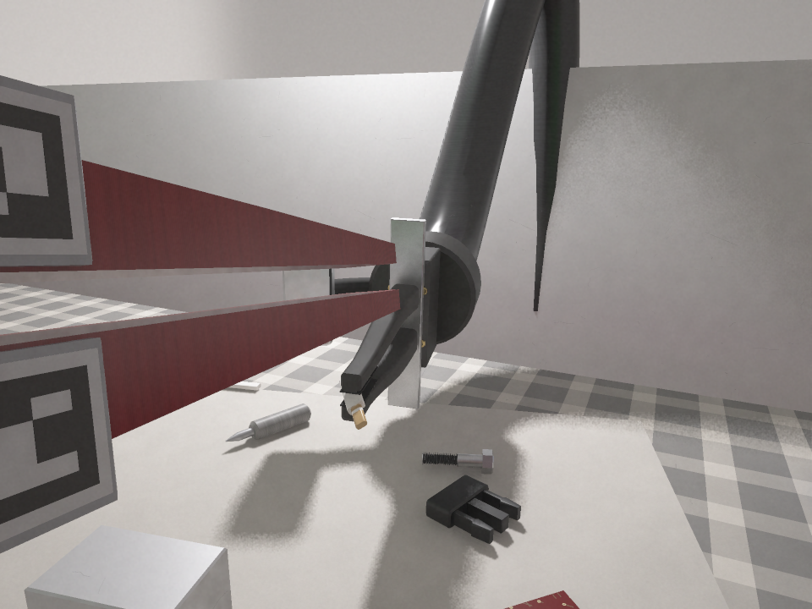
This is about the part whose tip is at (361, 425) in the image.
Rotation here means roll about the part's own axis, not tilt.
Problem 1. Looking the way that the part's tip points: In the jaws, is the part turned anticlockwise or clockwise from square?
Clockwise
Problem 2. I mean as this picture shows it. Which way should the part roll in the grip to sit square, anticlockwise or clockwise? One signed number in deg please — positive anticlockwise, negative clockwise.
-30
